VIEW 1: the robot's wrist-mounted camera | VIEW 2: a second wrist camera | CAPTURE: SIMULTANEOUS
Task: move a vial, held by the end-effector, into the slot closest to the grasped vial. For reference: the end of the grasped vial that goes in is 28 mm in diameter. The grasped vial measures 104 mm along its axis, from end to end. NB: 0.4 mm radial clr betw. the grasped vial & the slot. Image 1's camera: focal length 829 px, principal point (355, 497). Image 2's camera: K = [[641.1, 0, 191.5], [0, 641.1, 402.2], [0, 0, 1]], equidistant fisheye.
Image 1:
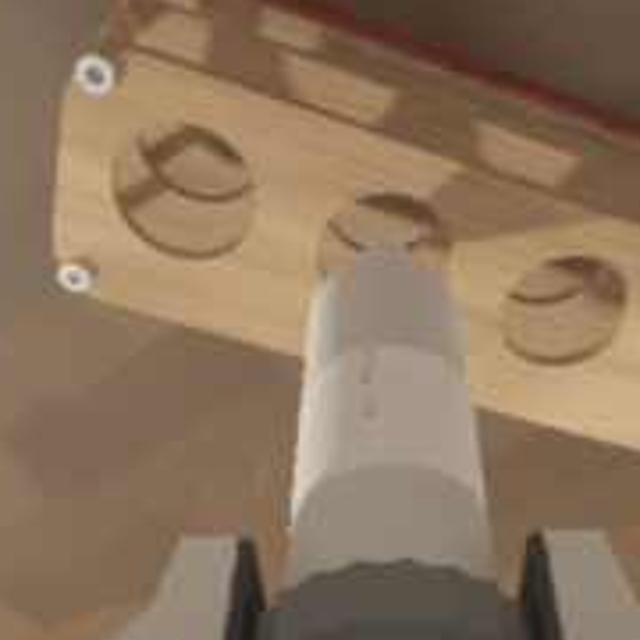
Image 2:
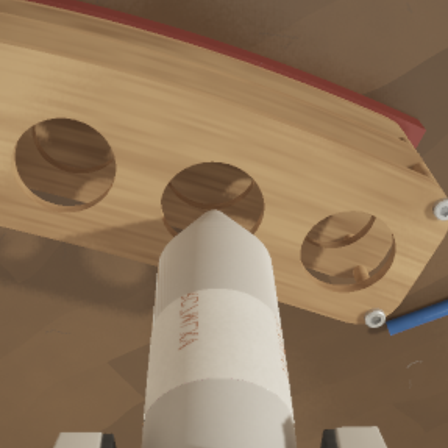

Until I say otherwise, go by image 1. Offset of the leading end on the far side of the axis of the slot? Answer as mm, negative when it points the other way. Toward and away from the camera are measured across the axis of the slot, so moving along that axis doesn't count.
-3

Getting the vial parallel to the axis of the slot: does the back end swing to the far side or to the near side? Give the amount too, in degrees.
0.0°

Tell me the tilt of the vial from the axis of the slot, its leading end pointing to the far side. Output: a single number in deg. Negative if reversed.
0.0
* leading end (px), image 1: (383, 252)
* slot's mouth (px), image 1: (385, 258)
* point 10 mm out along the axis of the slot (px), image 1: (385, 284)
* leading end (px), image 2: (213, 221)
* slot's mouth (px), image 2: (212, 208)
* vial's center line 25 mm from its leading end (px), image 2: (215, 271)
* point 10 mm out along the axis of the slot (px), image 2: (212, 226)
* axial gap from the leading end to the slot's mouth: 2 mm
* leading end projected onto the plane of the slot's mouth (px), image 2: (213, 216)
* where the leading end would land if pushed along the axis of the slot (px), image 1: (383, 246)

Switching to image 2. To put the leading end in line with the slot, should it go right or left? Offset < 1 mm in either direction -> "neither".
neither

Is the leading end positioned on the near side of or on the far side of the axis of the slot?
far side

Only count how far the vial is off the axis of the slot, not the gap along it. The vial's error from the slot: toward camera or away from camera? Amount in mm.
Away from camera, 3 mm.
